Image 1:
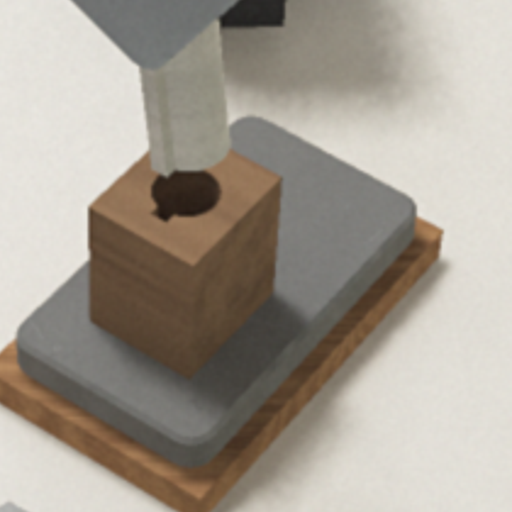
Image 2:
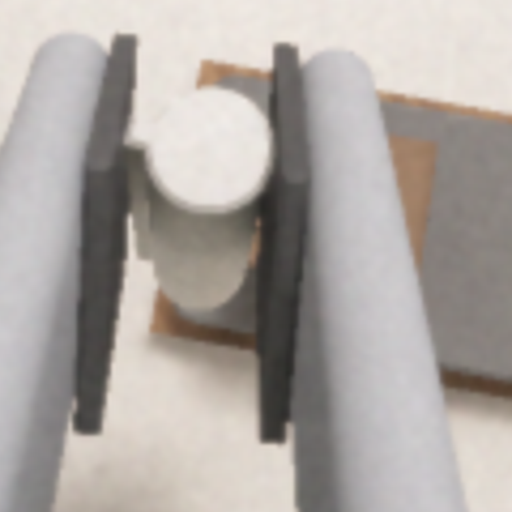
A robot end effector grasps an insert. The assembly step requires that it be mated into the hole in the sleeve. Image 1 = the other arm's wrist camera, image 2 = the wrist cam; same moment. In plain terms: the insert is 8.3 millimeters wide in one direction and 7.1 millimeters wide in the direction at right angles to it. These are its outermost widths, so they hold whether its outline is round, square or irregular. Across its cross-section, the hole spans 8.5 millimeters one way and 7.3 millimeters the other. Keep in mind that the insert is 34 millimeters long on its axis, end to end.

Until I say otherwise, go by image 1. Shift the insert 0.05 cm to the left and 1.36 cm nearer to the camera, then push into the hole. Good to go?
Not yet. That move goes the wrong way. Tilt the insert's top 6 deg to the right and 6 deg nearer to the camera, pivoting on its lower end. Roll it 4 deg anticlockwise, as seen from its top. Shift the insert 0.05 cm to the left and 1.36 cm further from the camera. Then slide it straight in.
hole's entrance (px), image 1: [186, 191]
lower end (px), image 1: [192, 149]
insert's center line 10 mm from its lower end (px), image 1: [183, 64]
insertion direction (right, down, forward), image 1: [-0.09, 0.67, 0.74]
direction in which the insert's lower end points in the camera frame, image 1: [0.02, 0.75, 0.66]
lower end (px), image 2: [199, 263]
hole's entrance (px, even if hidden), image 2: [342, 201]
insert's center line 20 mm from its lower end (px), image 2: [205, 203]
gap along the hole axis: 2.02 cm
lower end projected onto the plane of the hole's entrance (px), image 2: [208, 271]
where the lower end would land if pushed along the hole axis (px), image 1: [188, 290]
